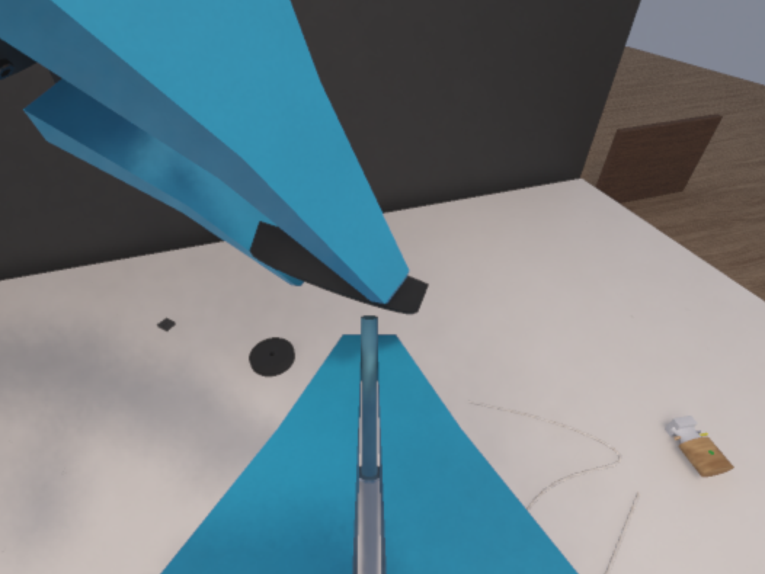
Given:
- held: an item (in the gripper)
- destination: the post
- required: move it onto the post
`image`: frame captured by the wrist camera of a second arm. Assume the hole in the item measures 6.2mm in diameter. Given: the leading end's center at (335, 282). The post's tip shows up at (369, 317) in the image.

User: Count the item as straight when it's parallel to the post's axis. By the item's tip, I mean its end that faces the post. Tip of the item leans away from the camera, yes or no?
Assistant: No

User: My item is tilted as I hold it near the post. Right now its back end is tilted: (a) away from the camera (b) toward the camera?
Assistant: a

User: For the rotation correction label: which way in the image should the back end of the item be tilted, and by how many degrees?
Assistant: Left, 21°

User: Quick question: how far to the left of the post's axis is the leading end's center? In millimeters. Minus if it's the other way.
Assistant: +10

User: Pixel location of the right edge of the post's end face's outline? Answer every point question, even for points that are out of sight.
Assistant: (378, 317)

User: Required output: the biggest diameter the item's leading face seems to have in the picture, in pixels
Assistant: 179 px

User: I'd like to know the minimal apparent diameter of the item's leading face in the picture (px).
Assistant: 18 px

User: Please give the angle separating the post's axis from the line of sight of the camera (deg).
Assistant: 75°

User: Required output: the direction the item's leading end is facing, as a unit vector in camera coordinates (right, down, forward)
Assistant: [-0.35, 0.93, 0.10]

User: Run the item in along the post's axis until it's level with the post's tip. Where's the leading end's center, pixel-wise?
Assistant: (335, 322)
